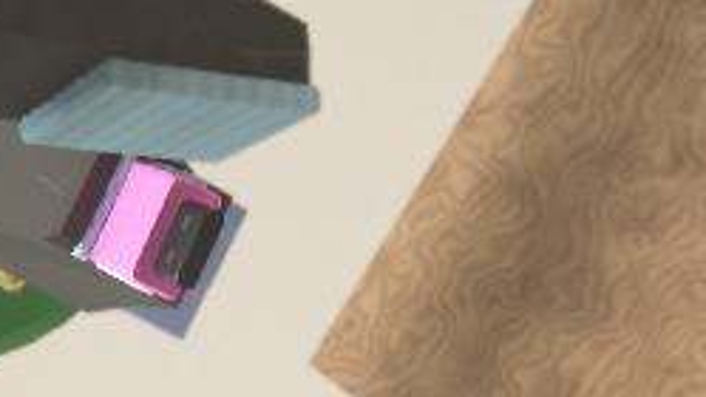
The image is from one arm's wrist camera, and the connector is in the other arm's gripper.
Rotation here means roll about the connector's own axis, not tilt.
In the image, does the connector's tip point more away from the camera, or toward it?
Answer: toward

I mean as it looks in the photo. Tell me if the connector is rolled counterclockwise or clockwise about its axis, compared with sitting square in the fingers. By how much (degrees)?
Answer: 2° counterclockwise
